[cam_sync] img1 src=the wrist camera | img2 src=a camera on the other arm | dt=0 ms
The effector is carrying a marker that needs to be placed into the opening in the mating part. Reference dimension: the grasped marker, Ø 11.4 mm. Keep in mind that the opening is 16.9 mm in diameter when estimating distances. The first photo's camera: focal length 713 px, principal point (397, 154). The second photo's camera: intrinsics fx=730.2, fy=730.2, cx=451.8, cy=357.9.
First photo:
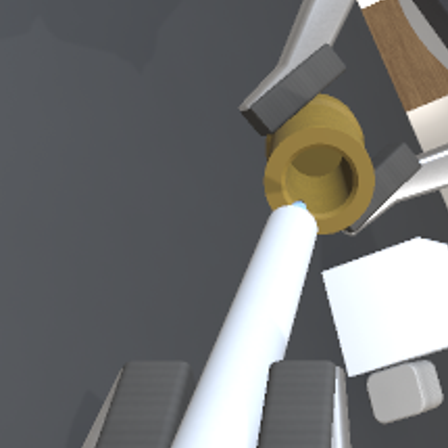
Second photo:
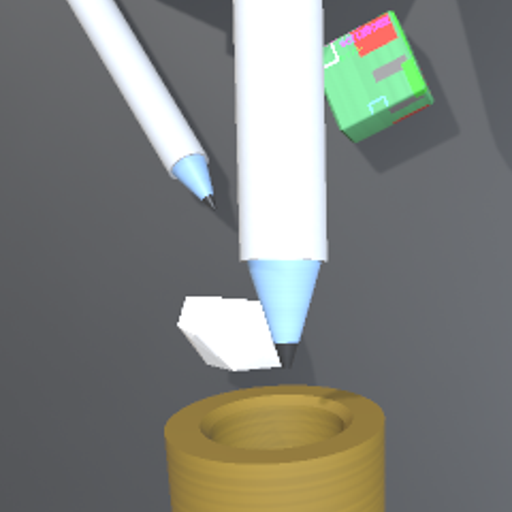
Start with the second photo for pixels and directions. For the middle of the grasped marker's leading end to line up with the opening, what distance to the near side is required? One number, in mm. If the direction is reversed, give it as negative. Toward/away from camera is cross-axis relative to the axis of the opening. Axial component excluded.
5.8
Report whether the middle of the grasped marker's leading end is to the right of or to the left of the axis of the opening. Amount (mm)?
1.4 mm right
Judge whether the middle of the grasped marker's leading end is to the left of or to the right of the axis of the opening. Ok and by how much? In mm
1.4 mm right
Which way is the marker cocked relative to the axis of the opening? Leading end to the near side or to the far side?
Near side
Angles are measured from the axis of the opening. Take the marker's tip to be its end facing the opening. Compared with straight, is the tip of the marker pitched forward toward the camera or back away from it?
The tip is pitched forward toward the camera.
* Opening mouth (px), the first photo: (320, 181)
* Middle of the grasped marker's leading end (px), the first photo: (301, 201)
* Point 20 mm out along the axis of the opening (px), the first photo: (322, 203)
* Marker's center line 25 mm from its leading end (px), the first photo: (284, 251)
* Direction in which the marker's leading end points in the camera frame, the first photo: [0.02, -0.35, 0.94]
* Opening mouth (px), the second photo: (278, 419)
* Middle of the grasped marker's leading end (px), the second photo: (286, 368)
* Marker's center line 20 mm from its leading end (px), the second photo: (283, 219)
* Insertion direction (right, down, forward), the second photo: [-0.02, 0.96, 0.28]
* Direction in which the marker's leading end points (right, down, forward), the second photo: [0.01, 1.00, 0.07]
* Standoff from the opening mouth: 4.9 mm
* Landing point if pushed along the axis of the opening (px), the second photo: (288, 403)
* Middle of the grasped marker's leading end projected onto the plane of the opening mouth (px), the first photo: (301, 196)
